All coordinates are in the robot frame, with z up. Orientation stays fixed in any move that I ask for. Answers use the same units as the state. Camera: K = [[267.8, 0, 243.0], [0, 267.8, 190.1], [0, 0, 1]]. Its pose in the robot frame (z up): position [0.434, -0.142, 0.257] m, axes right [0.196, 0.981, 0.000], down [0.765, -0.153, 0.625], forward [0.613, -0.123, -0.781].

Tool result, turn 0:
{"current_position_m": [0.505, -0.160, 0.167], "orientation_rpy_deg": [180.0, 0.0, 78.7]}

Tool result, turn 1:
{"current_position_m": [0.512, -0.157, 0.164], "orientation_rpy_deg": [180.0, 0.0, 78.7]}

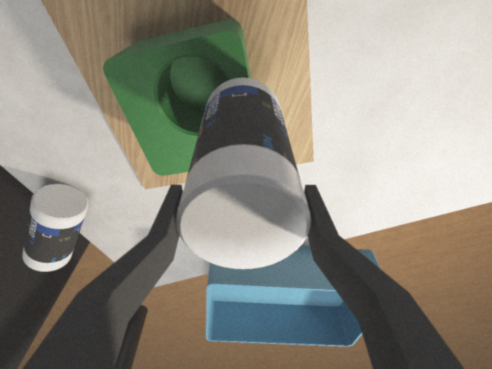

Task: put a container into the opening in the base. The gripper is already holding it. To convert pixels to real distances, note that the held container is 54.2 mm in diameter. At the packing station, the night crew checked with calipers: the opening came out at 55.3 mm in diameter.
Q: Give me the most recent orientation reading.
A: [180.0, 0.0, 78.7]

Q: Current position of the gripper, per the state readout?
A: [0.512, -0.157, 0.164]

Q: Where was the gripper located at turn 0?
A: [0.505, -0.160, 0.167]
